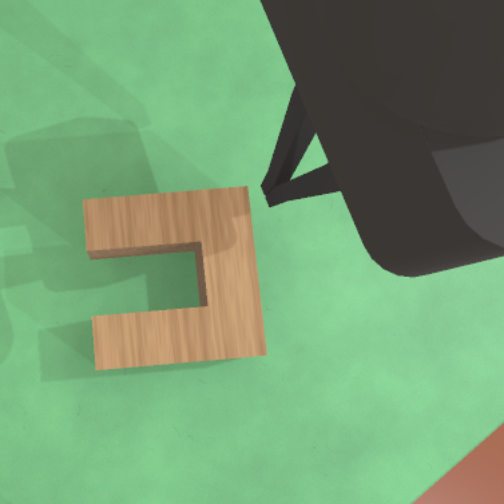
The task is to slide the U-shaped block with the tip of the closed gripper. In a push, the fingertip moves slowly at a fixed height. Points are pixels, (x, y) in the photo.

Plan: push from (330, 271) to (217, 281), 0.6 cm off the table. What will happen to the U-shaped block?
It slides along with almost no turn.
